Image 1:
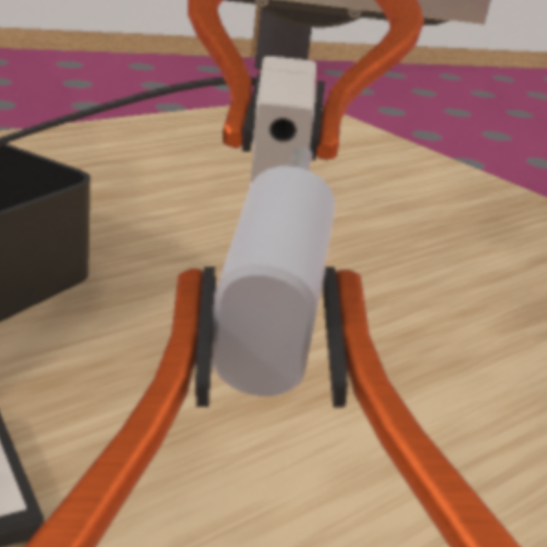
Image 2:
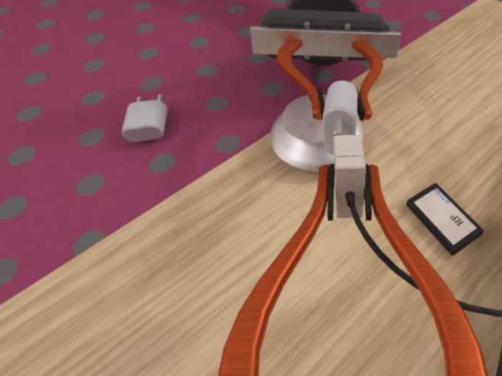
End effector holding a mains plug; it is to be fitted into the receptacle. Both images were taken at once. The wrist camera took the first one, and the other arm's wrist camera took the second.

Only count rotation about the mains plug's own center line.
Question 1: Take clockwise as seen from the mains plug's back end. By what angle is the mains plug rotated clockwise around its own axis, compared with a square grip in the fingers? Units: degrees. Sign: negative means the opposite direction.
5
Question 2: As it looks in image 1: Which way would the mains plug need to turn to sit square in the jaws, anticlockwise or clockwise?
anticlockwise
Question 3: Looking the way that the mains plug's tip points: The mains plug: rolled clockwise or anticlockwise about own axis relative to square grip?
clockwise
